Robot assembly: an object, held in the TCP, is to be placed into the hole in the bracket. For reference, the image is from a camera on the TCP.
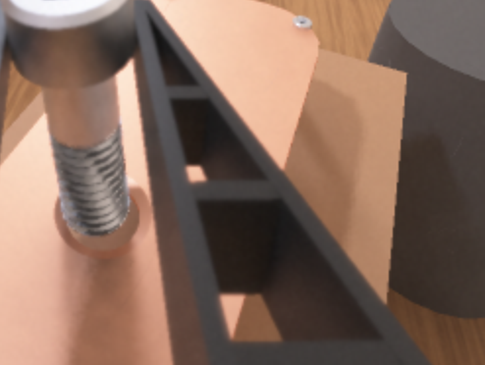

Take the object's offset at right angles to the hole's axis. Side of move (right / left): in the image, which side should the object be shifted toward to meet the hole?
Right
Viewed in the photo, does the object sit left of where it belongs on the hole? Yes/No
Yes
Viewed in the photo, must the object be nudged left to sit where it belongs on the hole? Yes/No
No
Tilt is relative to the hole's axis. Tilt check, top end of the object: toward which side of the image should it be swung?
Right
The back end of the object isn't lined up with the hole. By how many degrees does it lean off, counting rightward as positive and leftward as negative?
-4°
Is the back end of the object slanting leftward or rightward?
It slants leftward.
